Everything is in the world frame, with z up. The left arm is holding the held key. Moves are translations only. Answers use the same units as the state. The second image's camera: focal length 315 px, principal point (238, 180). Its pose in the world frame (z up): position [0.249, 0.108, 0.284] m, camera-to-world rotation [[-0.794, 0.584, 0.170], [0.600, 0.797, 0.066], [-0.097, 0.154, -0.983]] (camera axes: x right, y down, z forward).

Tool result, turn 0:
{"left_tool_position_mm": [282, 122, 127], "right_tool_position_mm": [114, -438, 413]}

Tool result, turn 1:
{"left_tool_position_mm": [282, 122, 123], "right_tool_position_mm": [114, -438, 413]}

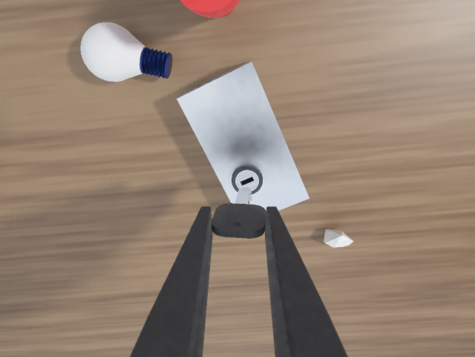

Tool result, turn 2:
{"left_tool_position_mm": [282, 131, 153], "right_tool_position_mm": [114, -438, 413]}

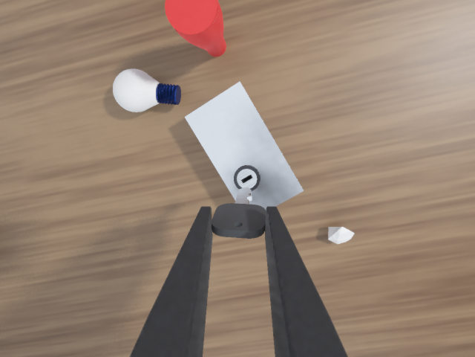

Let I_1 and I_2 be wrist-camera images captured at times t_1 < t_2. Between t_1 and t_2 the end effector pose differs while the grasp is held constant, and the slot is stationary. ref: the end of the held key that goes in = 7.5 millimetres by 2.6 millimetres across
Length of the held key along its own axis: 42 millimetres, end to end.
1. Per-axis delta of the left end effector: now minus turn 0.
[0, 9, 26]
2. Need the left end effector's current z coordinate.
153 mm
